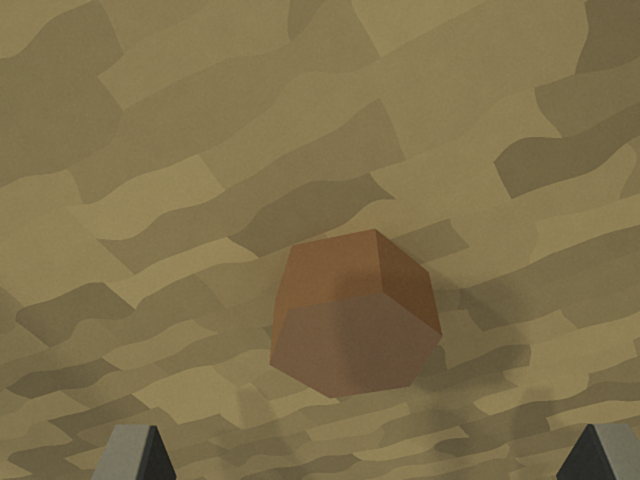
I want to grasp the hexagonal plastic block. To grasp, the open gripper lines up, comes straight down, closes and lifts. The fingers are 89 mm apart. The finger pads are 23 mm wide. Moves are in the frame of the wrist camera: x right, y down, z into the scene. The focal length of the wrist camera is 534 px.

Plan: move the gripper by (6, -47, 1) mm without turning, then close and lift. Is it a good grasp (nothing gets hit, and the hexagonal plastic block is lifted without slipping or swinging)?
No.

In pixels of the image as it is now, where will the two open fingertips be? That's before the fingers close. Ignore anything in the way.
(195, 238) and (592, 236)

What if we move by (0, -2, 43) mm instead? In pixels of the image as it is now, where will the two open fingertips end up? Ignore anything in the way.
(208, 387) and (502, 386)

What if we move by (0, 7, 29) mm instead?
(198, 433) and (520, 432)

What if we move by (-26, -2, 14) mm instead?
(79, 420) and (438, 419)

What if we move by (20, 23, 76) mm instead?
(282, 430) and (527, 430)
